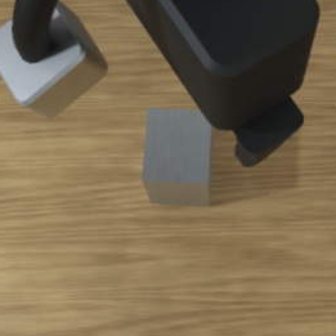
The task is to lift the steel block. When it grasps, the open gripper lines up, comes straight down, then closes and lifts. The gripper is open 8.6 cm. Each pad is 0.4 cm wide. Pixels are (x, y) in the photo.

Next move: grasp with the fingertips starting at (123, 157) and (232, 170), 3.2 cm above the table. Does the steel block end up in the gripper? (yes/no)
yes
